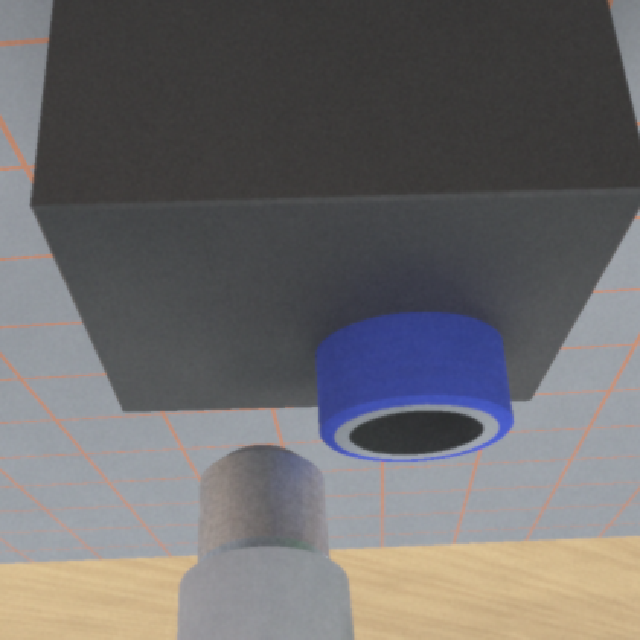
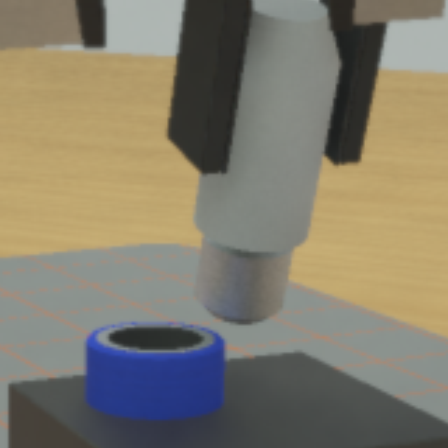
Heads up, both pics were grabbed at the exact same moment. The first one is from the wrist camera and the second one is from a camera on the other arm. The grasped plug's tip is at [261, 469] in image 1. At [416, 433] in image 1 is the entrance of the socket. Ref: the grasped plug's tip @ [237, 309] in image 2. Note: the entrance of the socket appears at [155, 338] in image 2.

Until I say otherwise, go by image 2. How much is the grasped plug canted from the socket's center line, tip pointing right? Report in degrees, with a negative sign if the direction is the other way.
-6

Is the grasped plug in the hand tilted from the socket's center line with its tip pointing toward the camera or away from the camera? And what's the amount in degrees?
away, 15°

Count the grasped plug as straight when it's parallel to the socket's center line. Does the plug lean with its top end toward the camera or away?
toward

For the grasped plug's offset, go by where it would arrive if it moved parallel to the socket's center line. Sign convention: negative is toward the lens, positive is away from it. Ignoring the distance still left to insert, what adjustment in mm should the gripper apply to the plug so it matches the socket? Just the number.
-13
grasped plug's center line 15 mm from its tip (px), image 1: [264, 598]
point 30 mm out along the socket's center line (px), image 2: [159, 129]
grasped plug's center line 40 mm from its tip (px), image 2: [278, 56]
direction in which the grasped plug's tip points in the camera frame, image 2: [-0.10, 0.82, 0.56]
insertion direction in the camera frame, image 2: [-0.01, 0.95, 0.33]
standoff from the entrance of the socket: 1 mm
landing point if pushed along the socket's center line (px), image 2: [236, 318]
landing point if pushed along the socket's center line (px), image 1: [261, 456]

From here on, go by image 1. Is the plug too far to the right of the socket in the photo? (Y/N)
N
